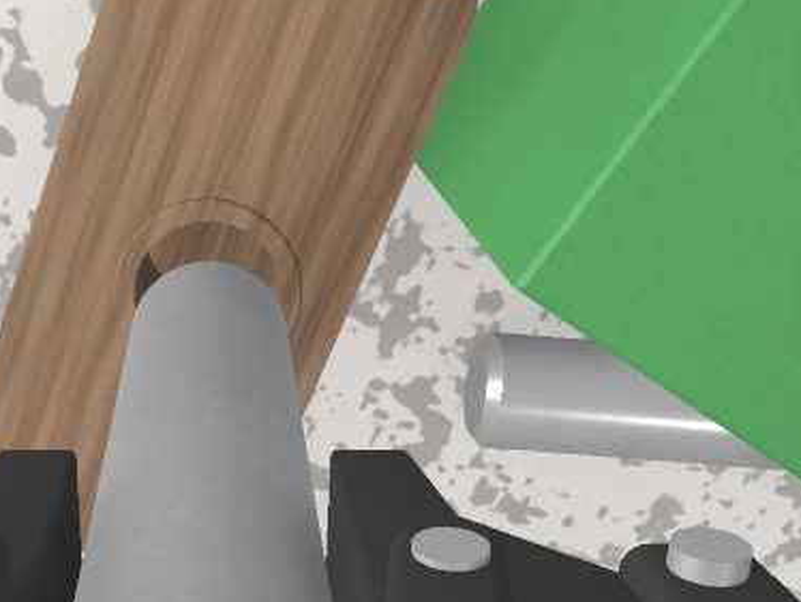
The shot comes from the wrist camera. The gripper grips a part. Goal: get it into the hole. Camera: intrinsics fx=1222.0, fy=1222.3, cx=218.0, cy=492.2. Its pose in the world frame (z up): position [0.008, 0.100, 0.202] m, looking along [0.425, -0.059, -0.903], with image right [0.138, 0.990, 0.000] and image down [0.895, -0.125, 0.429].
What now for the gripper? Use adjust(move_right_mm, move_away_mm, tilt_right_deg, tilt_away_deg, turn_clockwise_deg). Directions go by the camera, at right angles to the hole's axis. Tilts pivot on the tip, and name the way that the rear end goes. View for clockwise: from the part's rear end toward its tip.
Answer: adjust(-0.3, 0.1, 0, 0, 0)

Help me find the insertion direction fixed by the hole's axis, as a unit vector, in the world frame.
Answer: [0.00, 0.00, -1.00]

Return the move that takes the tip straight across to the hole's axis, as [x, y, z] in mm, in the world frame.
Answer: [0.1, -0.3, 0.0]

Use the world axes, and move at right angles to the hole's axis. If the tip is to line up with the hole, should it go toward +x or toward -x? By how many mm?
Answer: +x, 0.1 mm

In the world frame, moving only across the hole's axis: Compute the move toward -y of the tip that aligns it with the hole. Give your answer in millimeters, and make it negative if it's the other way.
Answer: 0.3

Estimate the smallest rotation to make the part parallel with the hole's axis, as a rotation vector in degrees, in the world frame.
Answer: [0, 0, 0]

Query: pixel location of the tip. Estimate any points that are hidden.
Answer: [209, 332]

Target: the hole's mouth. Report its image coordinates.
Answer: [208, 295]

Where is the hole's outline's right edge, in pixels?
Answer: [282, 297]

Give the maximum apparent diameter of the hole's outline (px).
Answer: 149 px

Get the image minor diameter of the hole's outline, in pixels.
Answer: 144 px

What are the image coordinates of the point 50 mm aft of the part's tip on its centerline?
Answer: [205, 508]

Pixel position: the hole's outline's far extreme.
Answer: [206, 366]

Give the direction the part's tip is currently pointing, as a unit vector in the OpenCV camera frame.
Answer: [0.00, -0.43, 0.90]

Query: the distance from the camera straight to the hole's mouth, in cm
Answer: 17.0 cm

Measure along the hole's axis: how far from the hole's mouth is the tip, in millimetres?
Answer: 16.7 mm

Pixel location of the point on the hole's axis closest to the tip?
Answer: [207, 333]

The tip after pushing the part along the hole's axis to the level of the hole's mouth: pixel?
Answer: [210, 294]

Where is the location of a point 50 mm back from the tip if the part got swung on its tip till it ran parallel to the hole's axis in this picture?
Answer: [205, 508]
